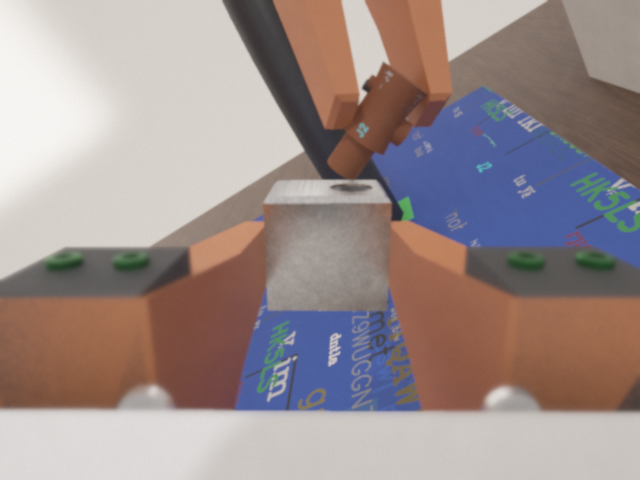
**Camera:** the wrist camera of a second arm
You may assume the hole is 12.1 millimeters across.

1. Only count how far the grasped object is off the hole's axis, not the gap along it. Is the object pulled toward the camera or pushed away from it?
pushed
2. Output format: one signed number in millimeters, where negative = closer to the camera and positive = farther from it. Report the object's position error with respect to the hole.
12.8
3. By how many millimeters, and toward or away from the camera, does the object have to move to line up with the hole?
12.8 mm toward the camera.
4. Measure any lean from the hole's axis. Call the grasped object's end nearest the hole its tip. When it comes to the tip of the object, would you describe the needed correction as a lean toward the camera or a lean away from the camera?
Toward
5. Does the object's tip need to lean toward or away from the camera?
It needs to lean toward the camera.
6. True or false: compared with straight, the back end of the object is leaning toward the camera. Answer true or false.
true
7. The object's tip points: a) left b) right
a
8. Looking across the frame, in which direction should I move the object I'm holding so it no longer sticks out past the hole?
To the right.
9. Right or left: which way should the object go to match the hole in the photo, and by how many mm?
Right, 3.2 mm
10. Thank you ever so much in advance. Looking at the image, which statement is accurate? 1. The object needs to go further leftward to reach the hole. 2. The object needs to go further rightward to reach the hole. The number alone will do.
2
